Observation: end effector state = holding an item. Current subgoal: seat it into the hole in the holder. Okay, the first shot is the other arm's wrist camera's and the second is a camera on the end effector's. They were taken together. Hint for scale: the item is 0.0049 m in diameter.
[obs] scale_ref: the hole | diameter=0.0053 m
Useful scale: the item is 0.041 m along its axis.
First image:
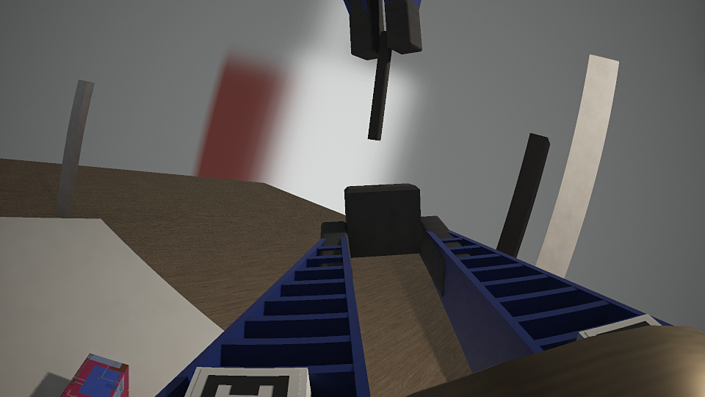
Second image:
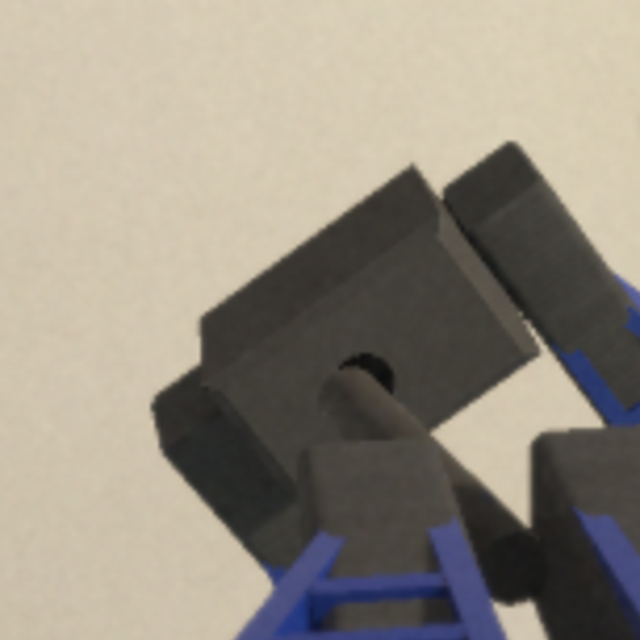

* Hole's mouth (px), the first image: (377, 186)
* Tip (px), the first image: (374, 139)
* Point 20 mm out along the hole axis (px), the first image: (374, 130)
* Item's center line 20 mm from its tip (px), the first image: (380, 86)
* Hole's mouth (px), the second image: (364, 382)
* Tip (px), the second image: (348, 397)
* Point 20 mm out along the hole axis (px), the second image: (384, 456)
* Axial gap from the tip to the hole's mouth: 17 mm
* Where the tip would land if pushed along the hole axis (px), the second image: (334, 340)
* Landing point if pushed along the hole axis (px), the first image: (376, 185)
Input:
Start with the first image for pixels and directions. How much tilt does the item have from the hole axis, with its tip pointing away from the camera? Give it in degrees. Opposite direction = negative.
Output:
4
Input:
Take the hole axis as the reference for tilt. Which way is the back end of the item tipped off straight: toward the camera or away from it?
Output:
The back end is tipped toward the camera.
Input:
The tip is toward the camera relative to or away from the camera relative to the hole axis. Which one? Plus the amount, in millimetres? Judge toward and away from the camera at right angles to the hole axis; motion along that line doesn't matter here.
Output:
5 mm away
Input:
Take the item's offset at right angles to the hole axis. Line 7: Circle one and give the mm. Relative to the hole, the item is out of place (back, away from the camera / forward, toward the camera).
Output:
Back, away from the camera, 5 mm
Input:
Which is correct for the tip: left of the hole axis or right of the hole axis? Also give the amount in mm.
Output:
0 mm
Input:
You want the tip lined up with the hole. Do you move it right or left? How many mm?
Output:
0 mm
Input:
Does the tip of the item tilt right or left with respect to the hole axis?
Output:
Left
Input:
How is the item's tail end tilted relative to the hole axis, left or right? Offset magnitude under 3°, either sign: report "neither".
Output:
Right
